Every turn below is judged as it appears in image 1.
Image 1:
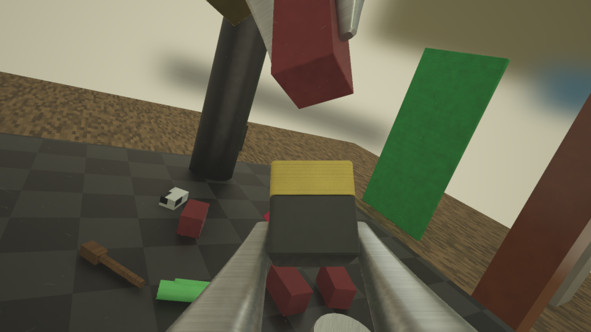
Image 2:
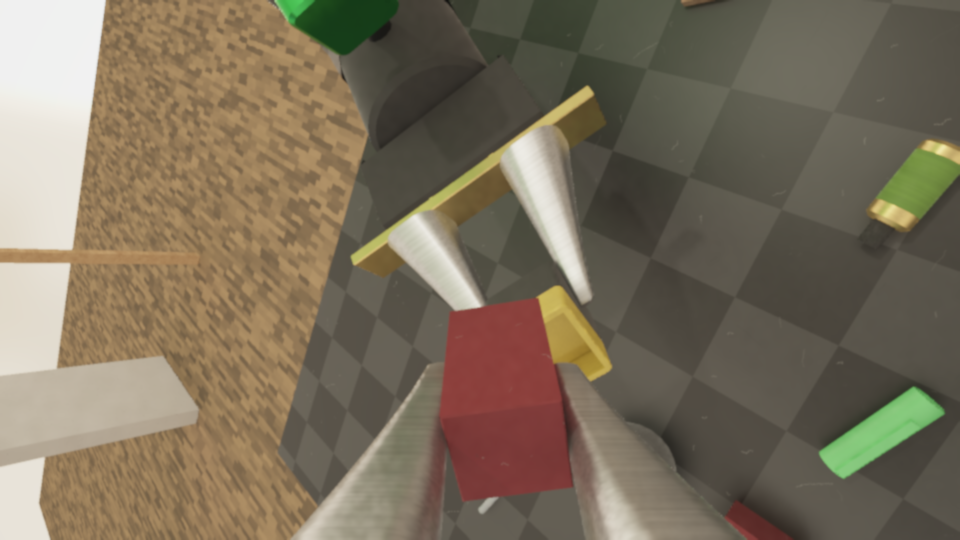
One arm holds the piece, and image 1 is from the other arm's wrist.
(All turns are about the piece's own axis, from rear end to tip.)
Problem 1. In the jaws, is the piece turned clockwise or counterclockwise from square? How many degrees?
10 degrees clockwise
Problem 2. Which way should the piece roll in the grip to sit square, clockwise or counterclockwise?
counterclockwise
